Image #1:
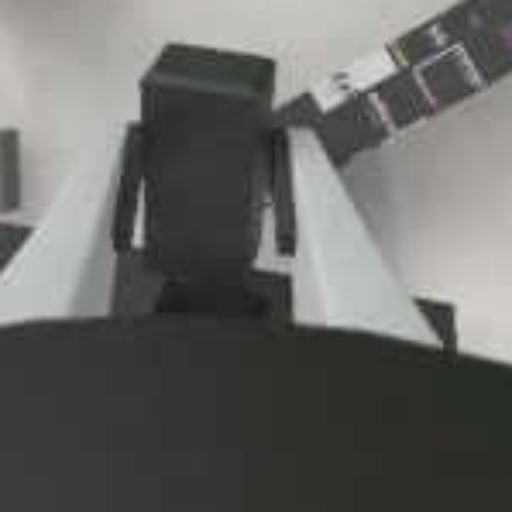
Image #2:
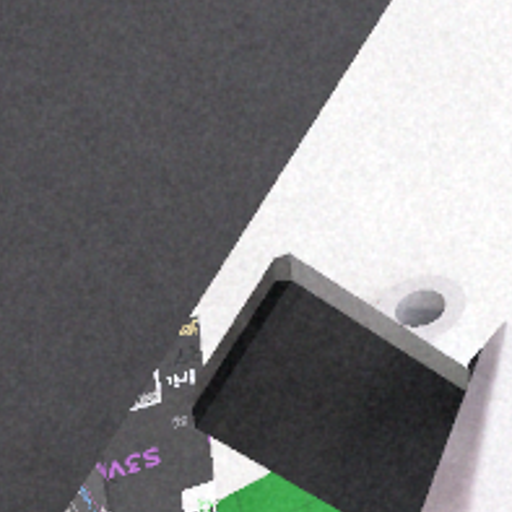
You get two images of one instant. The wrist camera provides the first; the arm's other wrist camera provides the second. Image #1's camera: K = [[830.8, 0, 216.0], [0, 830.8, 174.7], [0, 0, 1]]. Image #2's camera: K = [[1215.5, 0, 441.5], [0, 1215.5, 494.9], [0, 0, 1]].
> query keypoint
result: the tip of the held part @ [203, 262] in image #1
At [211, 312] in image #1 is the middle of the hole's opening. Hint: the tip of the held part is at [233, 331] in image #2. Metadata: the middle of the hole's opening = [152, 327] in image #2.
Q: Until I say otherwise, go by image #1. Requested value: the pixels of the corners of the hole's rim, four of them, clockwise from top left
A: [169, 277], [272, 296], [257, 350], [147, 328]
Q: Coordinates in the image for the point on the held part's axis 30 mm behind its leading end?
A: [209, 97]
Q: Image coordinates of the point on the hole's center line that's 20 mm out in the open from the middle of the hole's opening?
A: [216, 211]
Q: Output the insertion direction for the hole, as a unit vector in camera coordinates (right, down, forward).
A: [-0.04, 0.82, 0.57]
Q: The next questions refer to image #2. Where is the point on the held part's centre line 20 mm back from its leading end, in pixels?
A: [412, 441]
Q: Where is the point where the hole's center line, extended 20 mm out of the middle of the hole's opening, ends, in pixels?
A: [343, 440]
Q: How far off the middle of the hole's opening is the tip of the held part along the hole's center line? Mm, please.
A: 6.6 mm
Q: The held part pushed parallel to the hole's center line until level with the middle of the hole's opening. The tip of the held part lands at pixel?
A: [169, 293]
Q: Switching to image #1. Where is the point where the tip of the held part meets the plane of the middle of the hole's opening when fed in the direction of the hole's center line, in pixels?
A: [202, 293]
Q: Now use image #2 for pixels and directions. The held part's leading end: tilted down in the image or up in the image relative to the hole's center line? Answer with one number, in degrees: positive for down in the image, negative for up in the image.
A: 0
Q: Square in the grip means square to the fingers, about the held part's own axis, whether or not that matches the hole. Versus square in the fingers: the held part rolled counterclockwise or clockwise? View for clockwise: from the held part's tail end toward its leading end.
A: clockwise
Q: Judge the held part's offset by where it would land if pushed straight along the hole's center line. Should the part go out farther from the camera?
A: No
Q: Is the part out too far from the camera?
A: Yes
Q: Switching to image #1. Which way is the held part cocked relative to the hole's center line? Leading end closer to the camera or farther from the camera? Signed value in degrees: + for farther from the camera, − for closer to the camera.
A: +1
